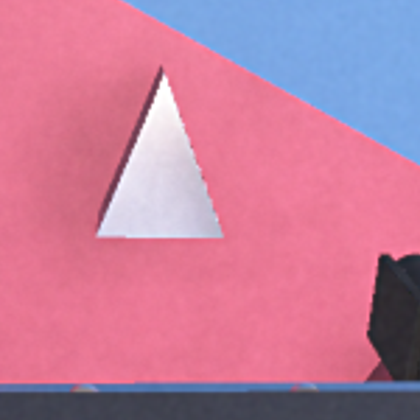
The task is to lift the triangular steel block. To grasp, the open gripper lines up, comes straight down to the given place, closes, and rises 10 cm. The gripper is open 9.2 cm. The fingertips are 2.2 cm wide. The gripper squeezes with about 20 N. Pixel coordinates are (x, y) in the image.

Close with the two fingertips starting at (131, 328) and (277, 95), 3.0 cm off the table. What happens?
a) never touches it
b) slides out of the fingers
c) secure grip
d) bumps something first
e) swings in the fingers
a
